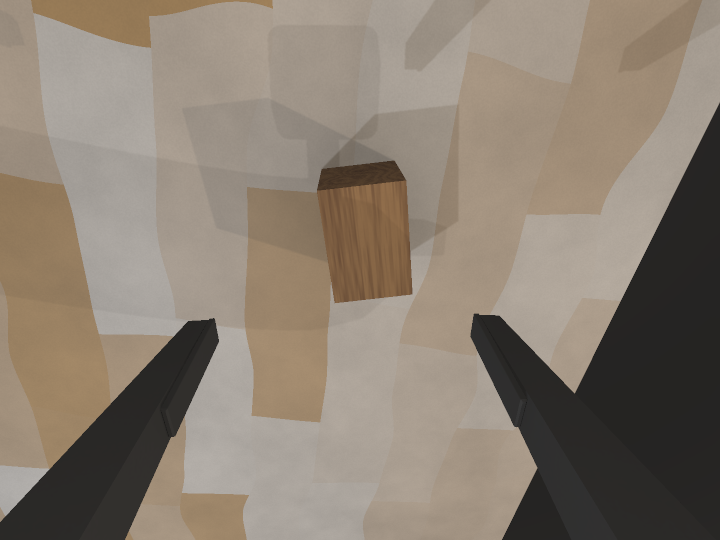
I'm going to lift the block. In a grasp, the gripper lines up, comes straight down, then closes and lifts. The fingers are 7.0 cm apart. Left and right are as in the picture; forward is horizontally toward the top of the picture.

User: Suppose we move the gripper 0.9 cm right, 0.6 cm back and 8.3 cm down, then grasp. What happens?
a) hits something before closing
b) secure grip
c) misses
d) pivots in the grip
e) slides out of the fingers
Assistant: b
